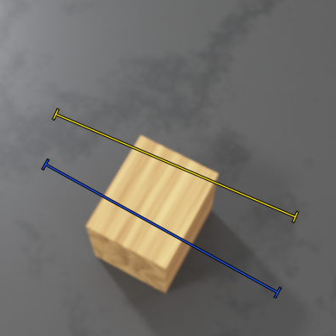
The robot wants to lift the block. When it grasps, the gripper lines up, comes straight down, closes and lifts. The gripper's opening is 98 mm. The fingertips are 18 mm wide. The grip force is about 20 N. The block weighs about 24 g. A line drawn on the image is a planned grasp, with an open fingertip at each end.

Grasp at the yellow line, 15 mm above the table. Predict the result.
It's held firmly, and lifts cleanly.
